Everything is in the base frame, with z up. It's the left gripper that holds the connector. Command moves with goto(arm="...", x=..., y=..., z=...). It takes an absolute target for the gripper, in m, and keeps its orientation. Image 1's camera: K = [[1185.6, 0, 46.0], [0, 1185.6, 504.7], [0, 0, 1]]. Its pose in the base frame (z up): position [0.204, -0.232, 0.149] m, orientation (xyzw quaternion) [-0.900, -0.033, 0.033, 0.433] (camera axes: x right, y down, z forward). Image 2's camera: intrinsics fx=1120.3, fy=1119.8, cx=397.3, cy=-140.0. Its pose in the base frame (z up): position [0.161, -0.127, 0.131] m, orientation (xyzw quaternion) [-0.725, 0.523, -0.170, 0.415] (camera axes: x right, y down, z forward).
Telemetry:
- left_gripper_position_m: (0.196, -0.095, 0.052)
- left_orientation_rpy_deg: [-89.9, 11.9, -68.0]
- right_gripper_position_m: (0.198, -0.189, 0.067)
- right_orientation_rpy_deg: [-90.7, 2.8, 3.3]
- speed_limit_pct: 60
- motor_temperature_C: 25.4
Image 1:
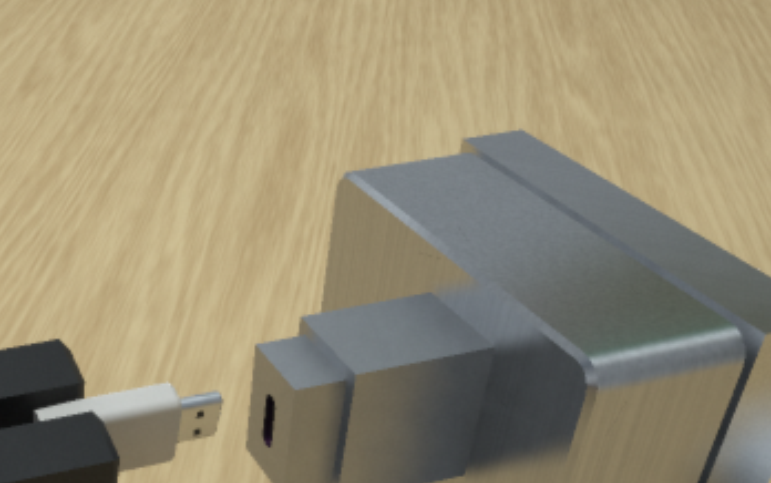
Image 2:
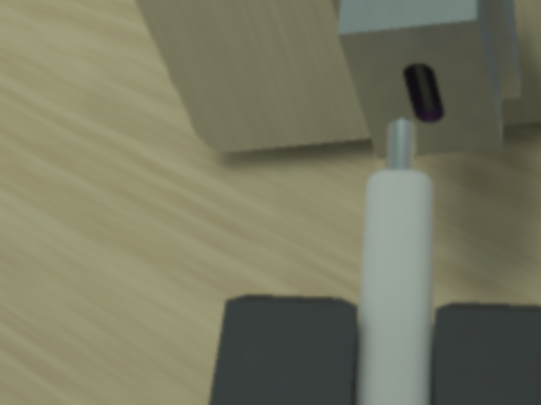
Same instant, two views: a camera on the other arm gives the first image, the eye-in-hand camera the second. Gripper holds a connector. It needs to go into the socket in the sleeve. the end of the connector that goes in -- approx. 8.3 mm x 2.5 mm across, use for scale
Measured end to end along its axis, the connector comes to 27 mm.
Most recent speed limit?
60%

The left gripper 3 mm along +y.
goto(arm="left", x=0.196, y=-0.092, z=0.052)

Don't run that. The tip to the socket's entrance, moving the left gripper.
goto(arm="left", x=0.204, y=-0.094, z=0.050)
